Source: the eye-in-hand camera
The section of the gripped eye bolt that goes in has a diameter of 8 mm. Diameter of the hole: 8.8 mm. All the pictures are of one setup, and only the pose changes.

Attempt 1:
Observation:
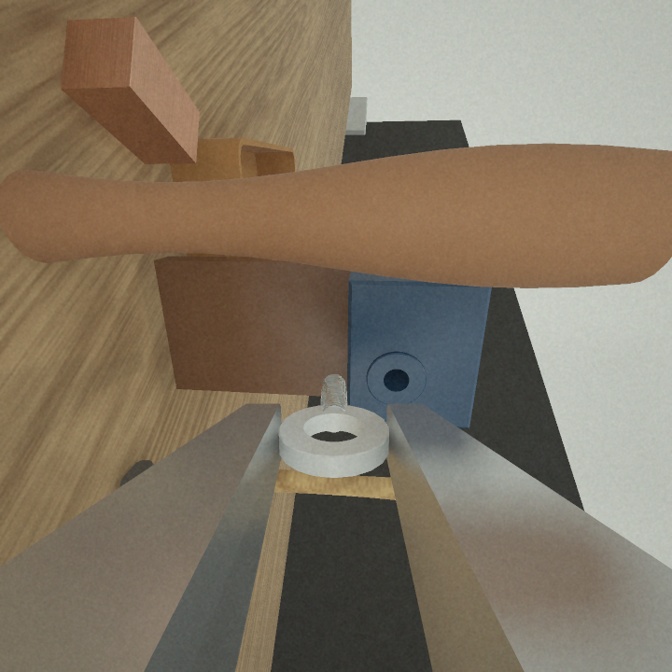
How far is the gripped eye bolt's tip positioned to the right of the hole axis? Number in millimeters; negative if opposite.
-21
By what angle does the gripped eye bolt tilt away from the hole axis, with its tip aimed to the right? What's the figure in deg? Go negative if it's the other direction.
-6
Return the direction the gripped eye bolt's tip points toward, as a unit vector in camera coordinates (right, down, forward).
[0.00, -0.22, 0.98]
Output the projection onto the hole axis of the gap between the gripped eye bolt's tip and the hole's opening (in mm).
5 mm

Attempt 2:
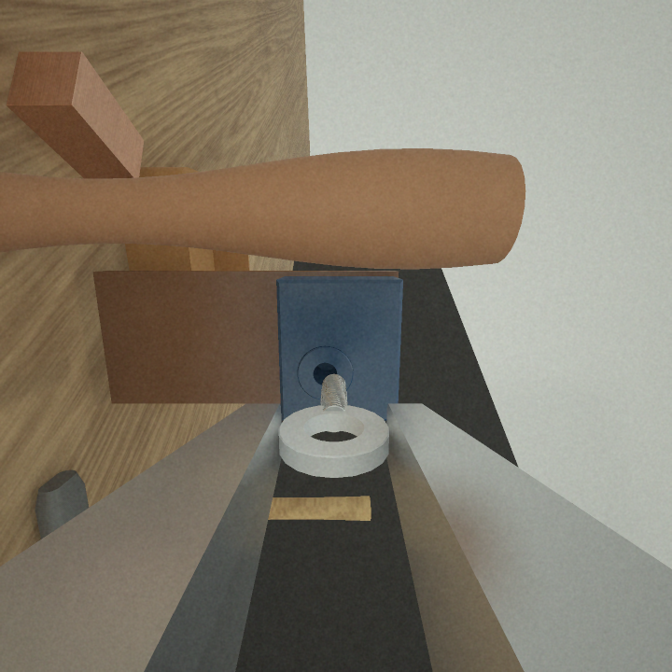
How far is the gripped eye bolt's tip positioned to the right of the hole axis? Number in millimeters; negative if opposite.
+3
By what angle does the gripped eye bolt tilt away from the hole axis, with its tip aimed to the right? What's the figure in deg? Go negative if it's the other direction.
0
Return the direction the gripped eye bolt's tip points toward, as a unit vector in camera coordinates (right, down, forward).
[0.00, -0.22, 0.98]
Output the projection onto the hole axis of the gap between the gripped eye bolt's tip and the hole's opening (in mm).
11 mm

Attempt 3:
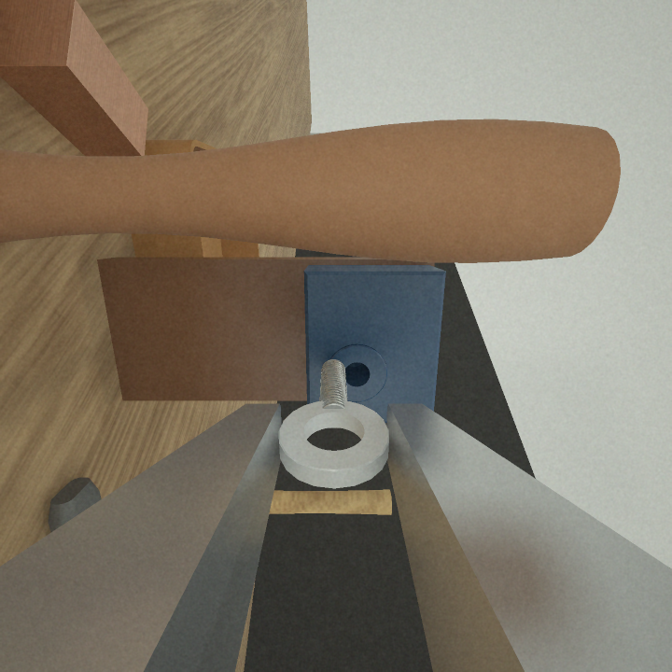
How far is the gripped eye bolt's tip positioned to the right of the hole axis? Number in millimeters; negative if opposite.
-8
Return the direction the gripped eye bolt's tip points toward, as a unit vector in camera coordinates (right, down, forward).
[-0.01, -0.38, 0.92]
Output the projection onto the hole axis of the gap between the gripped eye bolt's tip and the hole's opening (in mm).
1 mm

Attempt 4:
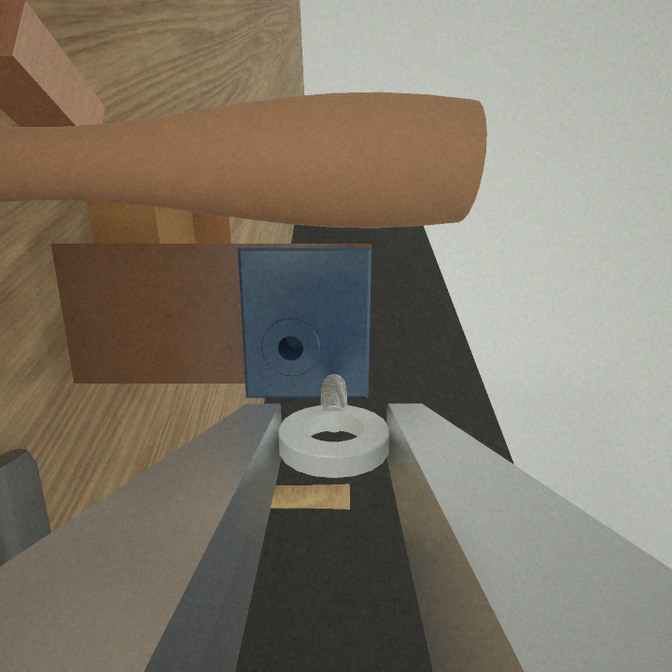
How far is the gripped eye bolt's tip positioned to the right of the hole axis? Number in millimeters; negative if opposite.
+17
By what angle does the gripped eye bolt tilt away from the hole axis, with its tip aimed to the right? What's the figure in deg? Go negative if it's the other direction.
0
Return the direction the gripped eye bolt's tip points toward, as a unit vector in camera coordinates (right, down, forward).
[0.00, -0.22, 0.98]
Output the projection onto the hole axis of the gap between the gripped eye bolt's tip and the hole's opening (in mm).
7 mm

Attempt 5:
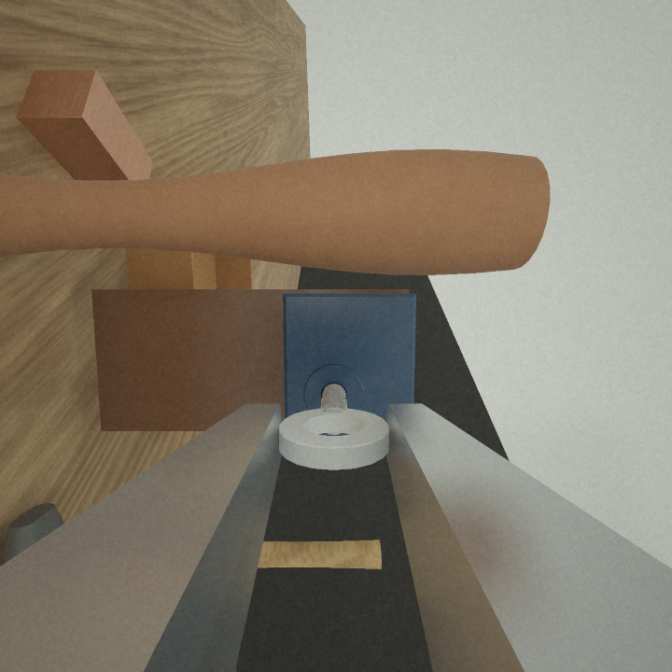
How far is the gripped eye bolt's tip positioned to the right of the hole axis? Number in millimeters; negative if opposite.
0
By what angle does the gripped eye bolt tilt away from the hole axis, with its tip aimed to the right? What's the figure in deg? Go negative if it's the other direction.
0
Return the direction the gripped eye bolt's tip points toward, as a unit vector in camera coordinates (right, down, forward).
[0.00, -0.10, 0.99]
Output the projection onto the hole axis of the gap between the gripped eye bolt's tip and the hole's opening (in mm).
0 mm

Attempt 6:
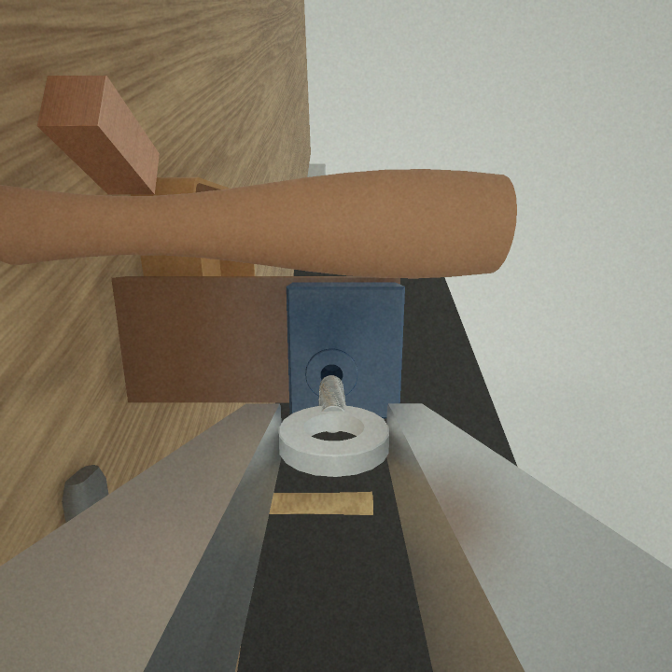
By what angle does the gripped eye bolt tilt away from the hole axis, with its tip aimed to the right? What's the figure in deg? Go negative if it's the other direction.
-1
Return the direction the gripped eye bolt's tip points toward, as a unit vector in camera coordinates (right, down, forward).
[-0.03, -0.20, 0.98]
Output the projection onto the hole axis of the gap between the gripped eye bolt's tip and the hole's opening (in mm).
19 mm

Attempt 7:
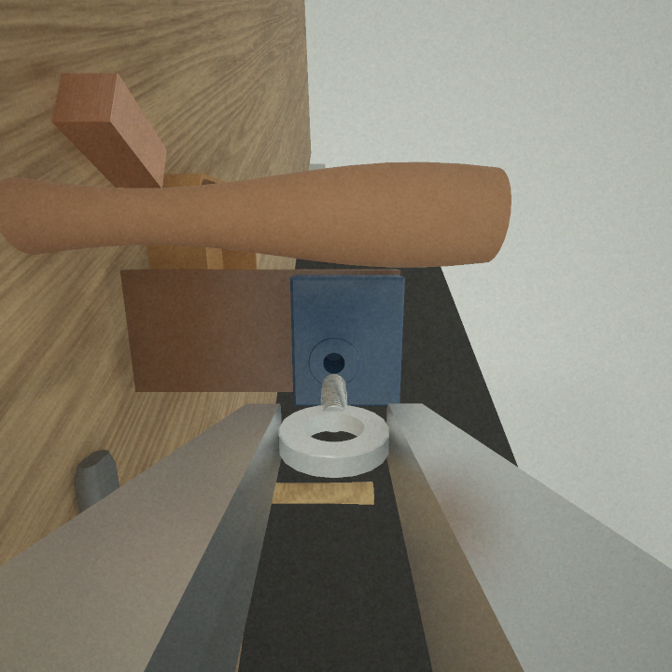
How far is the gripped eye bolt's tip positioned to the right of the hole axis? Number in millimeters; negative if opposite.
0
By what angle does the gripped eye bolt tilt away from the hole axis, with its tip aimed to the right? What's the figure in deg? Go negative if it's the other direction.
0
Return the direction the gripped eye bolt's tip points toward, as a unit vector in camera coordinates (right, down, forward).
[0.00, -0.22, 0.98]
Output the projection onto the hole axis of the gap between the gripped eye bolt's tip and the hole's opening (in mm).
24 mm

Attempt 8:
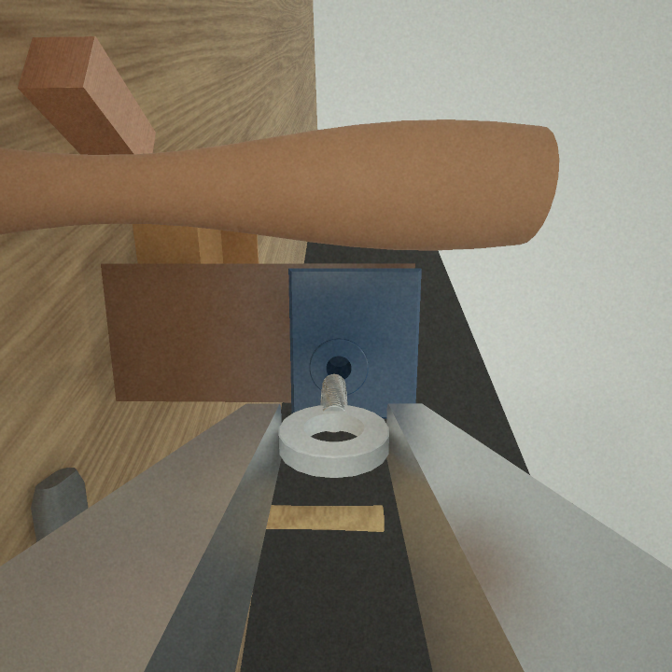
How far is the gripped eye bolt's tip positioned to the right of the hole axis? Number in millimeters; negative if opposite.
-1
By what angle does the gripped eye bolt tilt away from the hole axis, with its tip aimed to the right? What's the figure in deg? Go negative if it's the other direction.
-1
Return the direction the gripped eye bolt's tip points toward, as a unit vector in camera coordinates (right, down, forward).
[0.00, -0.22, 0.98]
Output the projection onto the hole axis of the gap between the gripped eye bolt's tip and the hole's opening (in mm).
5 mm
